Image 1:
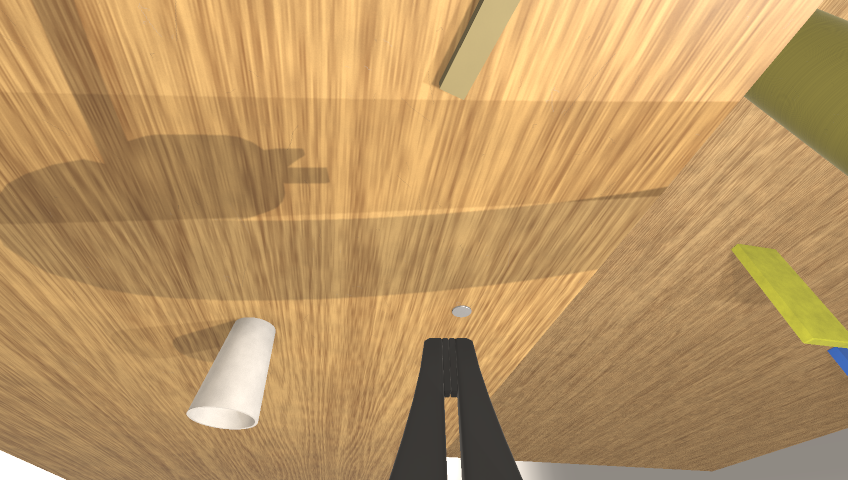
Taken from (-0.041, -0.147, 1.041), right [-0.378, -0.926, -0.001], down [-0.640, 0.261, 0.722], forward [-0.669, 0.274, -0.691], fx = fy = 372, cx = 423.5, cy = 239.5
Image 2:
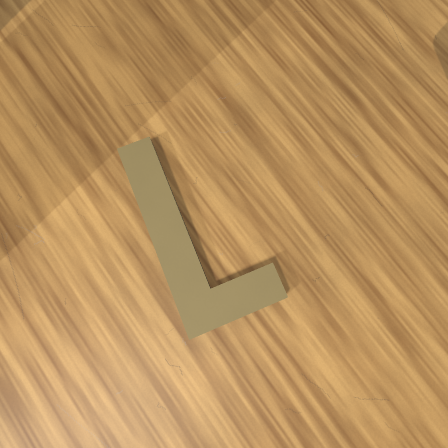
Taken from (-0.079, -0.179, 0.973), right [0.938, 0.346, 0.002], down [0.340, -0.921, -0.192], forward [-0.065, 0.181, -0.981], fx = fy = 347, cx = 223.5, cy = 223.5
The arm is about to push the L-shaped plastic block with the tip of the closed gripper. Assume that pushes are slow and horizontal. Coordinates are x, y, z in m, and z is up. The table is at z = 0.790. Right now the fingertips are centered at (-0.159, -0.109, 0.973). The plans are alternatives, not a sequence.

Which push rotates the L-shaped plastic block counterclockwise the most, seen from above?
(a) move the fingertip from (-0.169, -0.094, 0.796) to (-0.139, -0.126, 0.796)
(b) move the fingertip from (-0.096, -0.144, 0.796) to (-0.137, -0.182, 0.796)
(b)
